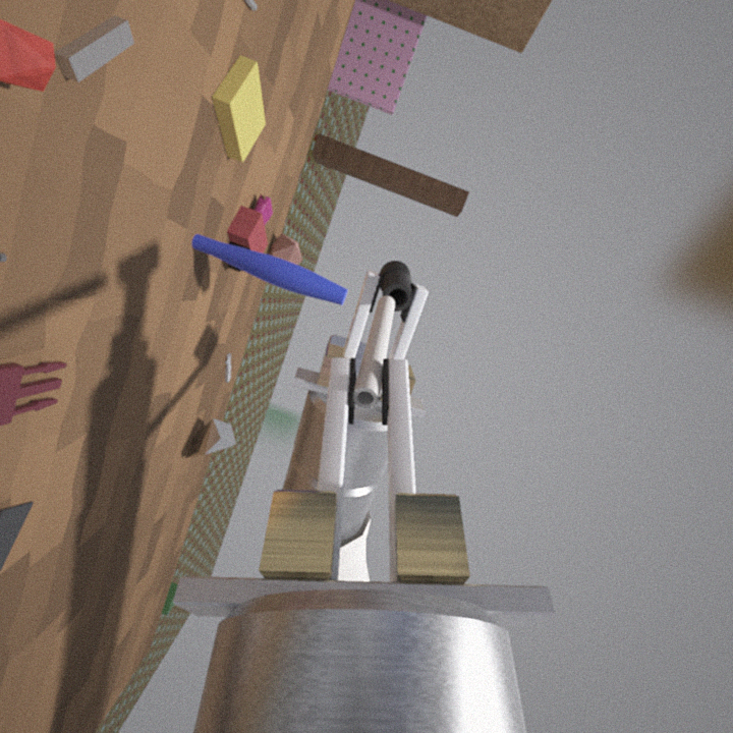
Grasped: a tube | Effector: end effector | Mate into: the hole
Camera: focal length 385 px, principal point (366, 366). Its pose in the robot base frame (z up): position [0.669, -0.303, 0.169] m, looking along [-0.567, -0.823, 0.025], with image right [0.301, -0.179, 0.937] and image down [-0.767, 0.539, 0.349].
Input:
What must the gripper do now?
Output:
Swing the tube's tail end 6° right and 3° farther from the camera, pivoting on its tip. Move the tube 6.3 mm right and 1.0 mm farther from the camera. Then push it straight in.
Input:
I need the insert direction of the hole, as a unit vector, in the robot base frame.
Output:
[-0.05, -0.99, -0.15]
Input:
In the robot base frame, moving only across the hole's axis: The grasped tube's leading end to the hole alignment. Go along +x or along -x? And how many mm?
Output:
+x, 1.7 mm
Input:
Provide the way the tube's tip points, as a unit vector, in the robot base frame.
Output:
[-0.05, -1.00, -0.04]
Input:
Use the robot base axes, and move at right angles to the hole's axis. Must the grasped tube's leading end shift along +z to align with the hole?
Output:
Yes
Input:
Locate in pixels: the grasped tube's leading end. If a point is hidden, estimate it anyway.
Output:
(386, 303)
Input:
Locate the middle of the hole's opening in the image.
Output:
(397, 297)
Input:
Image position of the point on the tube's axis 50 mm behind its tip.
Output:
(376, 348)
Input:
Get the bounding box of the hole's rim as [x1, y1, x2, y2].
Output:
[388, 289, 406, 306]
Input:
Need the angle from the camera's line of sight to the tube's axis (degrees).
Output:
22°
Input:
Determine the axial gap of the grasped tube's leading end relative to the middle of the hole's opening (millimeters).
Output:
9.0 mm
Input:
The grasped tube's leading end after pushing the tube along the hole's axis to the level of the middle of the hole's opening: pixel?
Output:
(385, 297)
